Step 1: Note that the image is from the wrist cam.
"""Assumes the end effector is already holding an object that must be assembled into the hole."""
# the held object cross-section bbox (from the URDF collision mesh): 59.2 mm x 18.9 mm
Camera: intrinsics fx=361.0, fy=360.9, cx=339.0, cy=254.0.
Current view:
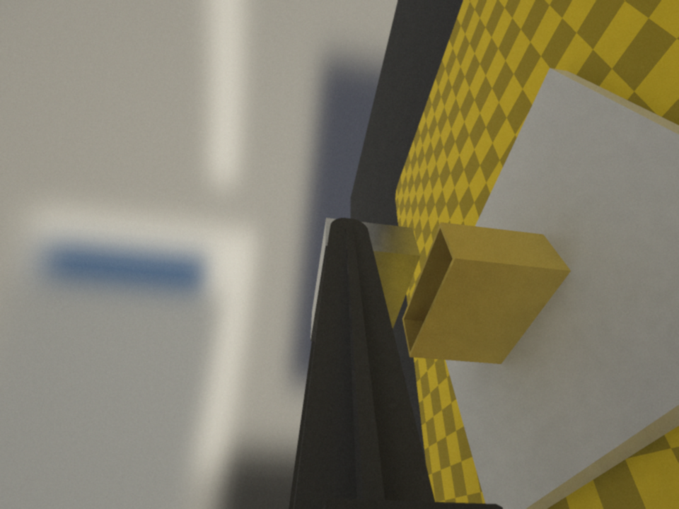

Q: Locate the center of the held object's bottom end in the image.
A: [398, 291]
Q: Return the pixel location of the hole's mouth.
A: [424, 294]
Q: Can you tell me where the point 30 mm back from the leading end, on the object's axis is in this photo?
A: [333, 285]
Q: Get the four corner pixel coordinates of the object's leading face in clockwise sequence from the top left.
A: [412, 227], [420, 255], [385, 347], [381, 317]
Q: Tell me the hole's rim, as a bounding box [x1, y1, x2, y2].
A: [403, 227, 452, 352]
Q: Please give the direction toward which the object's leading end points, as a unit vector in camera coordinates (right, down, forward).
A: [0.99, 0.10, 0.10]
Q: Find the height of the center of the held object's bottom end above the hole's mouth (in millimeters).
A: 12 mm
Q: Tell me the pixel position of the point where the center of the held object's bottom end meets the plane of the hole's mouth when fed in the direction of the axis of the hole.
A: [424, 294]
